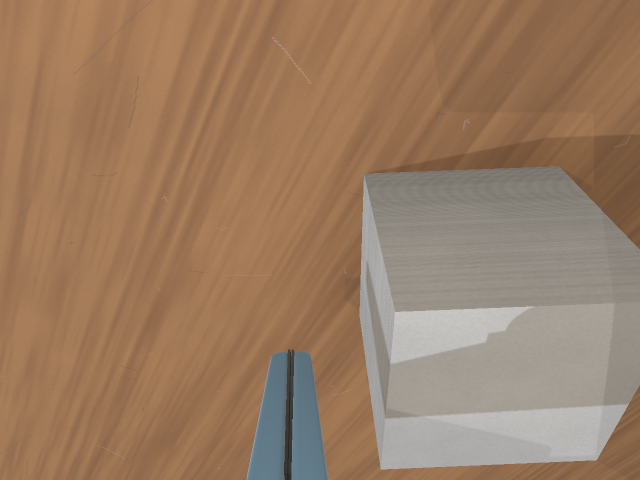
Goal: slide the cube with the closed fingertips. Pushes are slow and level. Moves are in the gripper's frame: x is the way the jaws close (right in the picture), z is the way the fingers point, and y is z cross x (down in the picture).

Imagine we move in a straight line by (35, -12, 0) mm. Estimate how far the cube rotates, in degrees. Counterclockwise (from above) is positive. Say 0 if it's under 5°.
-11

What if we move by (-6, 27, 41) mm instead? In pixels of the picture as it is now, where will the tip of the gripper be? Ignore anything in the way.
(279, 322)
